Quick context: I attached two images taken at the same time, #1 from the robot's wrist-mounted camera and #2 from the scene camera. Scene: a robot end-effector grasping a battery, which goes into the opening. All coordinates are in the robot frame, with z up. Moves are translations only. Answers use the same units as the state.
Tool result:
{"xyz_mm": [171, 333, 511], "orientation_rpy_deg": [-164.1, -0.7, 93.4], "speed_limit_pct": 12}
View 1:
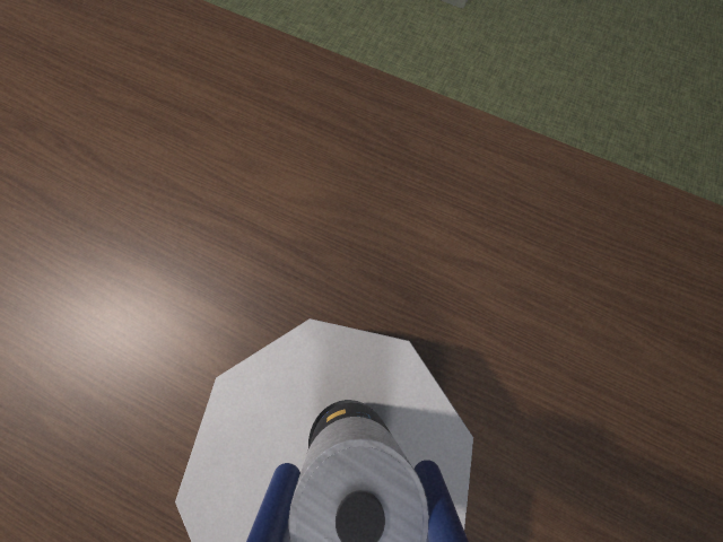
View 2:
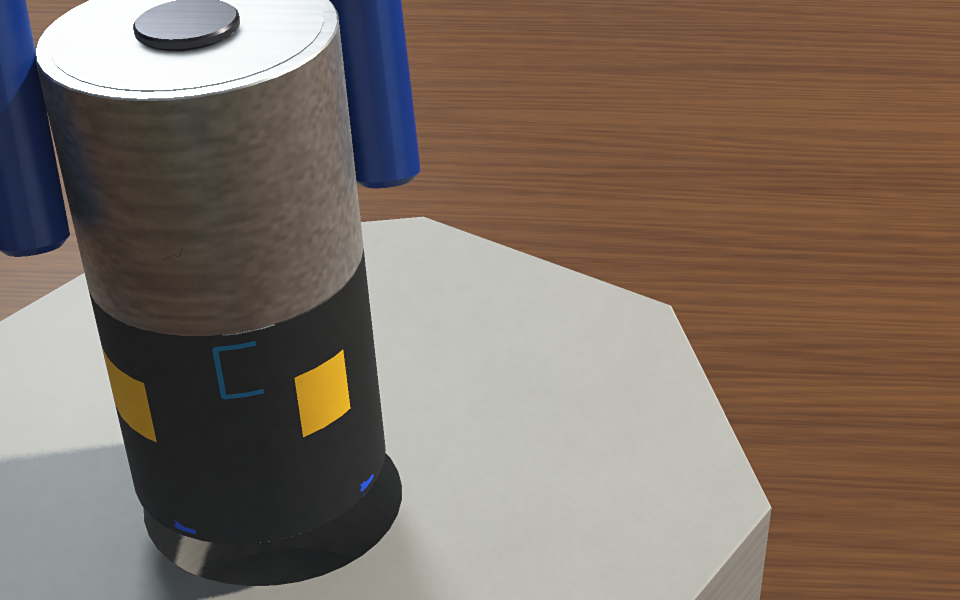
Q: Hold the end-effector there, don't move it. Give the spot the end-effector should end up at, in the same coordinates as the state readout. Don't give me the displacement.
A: [171, 333, 511]
